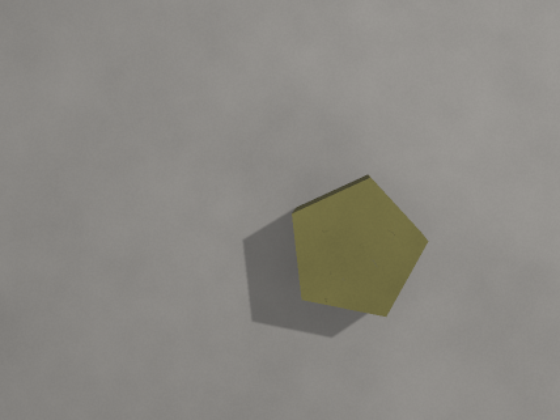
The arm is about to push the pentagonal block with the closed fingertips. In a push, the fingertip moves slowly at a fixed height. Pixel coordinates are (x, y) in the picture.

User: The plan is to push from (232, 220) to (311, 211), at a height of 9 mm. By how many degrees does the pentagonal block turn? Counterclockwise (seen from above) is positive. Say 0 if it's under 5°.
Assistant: -17

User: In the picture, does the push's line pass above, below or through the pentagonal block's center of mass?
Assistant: Above it

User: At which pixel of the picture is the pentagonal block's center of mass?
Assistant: (355, 245)

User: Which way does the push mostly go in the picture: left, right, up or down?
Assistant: right
